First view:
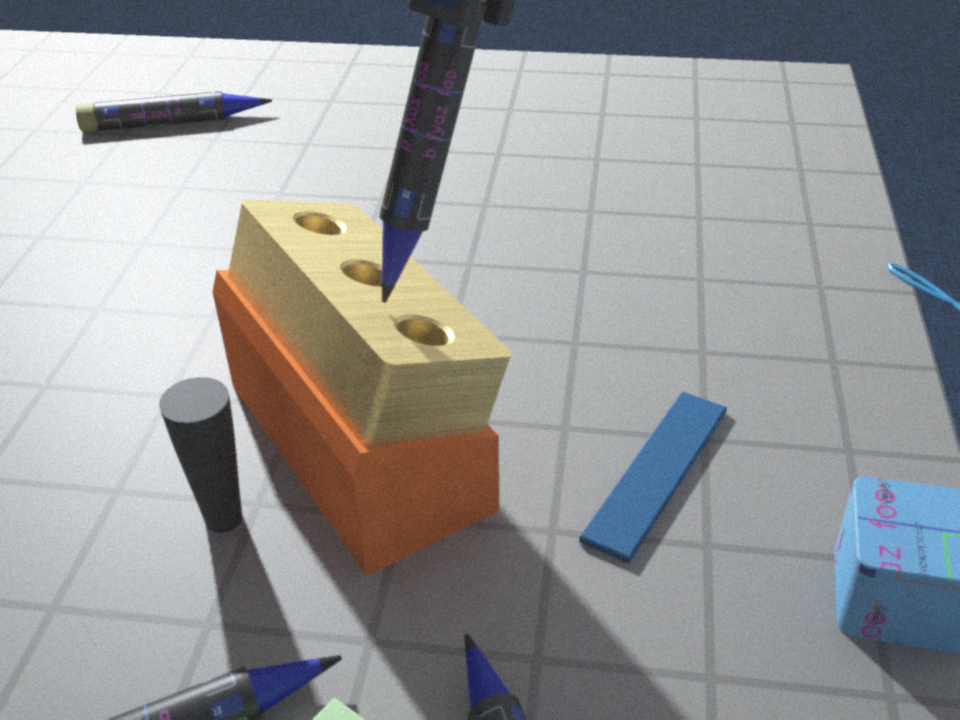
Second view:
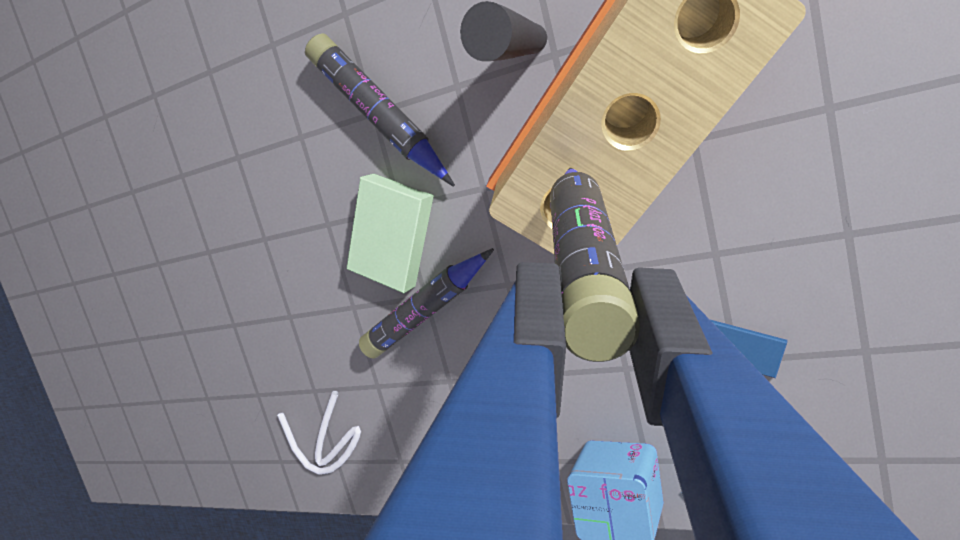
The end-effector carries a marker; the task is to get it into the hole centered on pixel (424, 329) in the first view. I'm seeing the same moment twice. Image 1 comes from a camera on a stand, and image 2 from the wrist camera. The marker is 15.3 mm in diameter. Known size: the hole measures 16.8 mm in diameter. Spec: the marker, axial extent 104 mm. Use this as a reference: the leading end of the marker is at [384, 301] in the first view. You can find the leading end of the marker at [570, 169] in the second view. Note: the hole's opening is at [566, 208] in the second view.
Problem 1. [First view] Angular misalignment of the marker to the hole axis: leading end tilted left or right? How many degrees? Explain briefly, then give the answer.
Leading end at [384, 301]
50 mm back along its center line: [422, 147]
If it were straight, that would be at [425, 150]
The difference has a component of 3.6 px left
At about 3.47 px/mm, that's 3.6 / 3.47 = 1.0 mm
Its rear end leans asin(1.0 / 50) = 1° that way, so its leading end points right
=> 1° right
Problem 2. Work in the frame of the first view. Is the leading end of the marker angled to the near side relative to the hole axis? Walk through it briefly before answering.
If it were straight, the marker would be seen about 65° from end-on
It's seen about 68° from end-on
Its rear end leans 68 - 65 = 3° to the far side, so its leading end points to the near side
=> yes
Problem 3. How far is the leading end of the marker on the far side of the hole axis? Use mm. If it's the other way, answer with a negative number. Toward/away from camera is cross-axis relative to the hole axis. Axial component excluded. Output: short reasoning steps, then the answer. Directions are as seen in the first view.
The first view: leading end at [384, 301], hole at [424, 329]
The second view: leading end at [570, 169], hole at [566, 208]
Let g be the gap along the axis, d the offset away from the first view's camera, and s the offset to the right in the first view
s ≈ -14.2 mm
In the first view it looks 4.8 mm out along the axis: 0.9 g + 0.44 d + 0.01 s = 4.8
In the second view it looks 1.3 mm across the axis (right is positive): 0.95 d + 0.31 s = 1.3
Solving: g = 2.6 mm, d = 6.0 mm
=> 6.0
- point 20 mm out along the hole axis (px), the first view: [441, 272]
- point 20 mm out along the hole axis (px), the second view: [567, 232]
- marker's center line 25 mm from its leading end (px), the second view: [574, 194]
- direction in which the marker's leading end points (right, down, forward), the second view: [0.08, -0.45, 0.89]
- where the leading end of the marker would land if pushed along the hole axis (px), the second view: [570, 167]
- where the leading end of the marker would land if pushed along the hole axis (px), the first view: [382, 308]
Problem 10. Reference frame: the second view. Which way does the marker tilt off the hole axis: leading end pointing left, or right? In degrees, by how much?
3° left
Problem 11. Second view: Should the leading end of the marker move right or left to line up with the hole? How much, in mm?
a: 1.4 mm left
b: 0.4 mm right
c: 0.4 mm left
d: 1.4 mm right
a
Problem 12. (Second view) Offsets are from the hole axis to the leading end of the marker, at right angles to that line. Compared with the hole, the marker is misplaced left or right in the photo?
Right
